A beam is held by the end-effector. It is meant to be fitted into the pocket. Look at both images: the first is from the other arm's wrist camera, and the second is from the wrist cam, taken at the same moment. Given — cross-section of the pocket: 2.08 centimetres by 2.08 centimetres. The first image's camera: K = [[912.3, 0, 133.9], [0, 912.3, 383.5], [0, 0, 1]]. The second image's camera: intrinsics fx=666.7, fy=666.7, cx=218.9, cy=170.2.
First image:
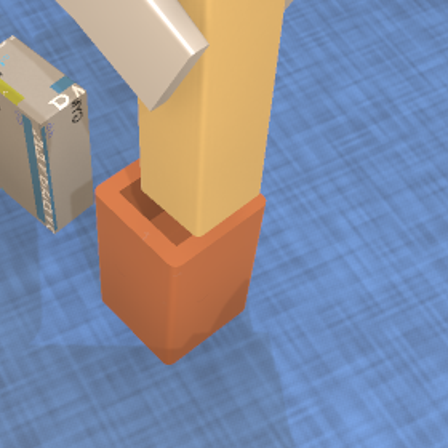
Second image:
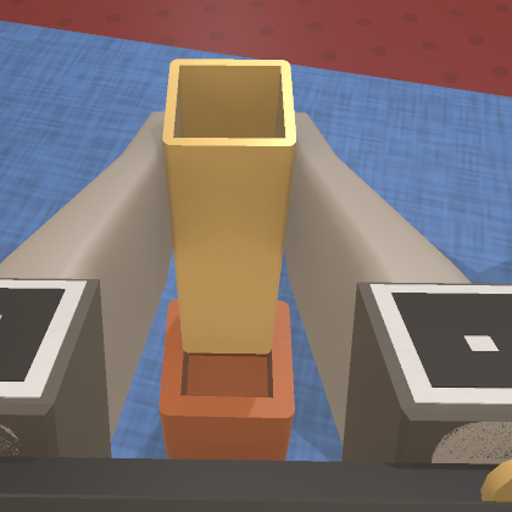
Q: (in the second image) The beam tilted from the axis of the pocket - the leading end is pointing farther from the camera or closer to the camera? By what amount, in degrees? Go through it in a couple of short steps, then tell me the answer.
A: If it were straight, the beam would be seen about 32° from end-on
It's seen about 29° from end-on
Its top leans 32 - 29 = 3° closer to the camera, so its leading end points farther from the camera
Answer: Farther, 3 degrees
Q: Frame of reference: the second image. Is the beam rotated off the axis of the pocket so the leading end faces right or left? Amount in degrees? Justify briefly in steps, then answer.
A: Leading end at [227, 313]
50 mm back along its center line: [228, 171]
If it were straight, that would be at [228, 162]
The difference has a component of 0.4 px right
At about 5.61 px/mm, that's 0.4 / 5.61 = 0.1 mm
Its top leans asin(0.1 / 50) = 0° that way
Answer: 0 degrees
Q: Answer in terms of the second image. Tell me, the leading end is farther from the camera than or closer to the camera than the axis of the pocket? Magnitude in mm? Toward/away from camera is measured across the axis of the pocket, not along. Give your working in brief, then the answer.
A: The second image: leading end at [227, 313], pocket at [227, 354]
The first image: leading end at [200, 189], pocket at [180, 195]
Let g be the gap along the axis, d the offset away from the second image's camera, and s the offset to the right in the second image
s ≈ -0.2 mm
In the second image it looks 9.2 mm out along the axis: 0.48 g + 0.88 d = 9.2
In the first image it looks 1.7 mm out along the axis: 0.63 g - 0.55 d - 0.55 s = 1.7
Solving: g = 7.9 mm, d = 6.1 mm
Answer: Farther, 6.1 mm
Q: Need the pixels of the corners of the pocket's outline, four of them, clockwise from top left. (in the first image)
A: [118, 191], [183, 148], [242, 199], [176, 246]
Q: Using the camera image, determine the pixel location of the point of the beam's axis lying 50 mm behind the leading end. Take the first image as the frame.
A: [208, 3]
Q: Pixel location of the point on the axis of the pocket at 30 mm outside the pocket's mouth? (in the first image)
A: [186, 104]
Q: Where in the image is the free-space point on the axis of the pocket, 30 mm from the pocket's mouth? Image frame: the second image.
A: [228, 280]
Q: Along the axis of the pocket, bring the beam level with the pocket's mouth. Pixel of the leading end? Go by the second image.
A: [227, 331]
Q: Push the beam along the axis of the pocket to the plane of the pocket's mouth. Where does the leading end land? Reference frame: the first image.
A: [198, 211]
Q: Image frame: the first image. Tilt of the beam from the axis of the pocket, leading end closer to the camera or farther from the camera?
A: Closer
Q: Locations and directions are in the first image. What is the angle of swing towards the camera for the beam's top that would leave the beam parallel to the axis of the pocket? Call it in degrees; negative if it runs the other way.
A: 2
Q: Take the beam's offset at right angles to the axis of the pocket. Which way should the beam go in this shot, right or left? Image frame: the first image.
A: It should go left.
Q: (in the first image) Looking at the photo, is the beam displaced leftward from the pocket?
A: No
